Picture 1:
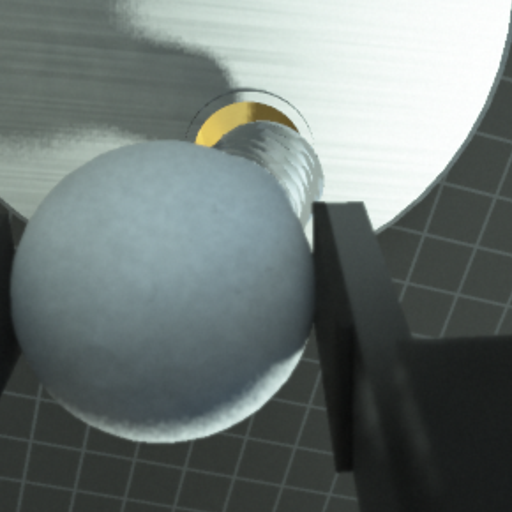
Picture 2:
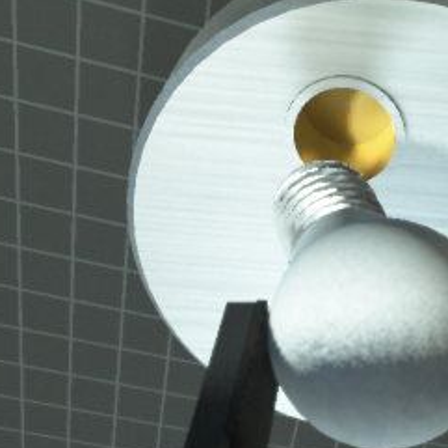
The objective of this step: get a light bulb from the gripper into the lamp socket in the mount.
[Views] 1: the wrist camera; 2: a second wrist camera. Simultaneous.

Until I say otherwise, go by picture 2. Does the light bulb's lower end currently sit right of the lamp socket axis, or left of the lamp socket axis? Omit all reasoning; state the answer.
Left

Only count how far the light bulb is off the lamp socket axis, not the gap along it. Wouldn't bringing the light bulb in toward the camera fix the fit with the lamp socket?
Yes

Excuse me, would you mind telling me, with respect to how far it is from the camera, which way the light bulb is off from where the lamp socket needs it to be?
Too far from the camera
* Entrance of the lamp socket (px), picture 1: x=249, y=155
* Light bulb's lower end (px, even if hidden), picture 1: x=268, y=176
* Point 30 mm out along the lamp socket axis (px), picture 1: x=247, y=228
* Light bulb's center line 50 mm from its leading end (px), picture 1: x=103, y=362
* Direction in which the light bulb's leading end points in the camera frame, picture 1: [0.23, -0.38, 0.90]
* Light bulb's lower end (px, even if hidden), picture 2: x=322, y=206
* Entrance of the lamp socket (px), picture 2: x=344, y=138
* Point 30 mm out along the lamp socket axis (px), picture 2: x=334, y=222
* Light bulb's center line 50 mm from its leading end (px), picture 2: x=416, y=403
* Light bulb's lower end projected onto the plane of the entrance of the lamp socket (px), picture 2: x=329, y=154
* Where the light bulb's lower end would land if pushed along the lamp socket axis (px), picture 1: x=266, y=136
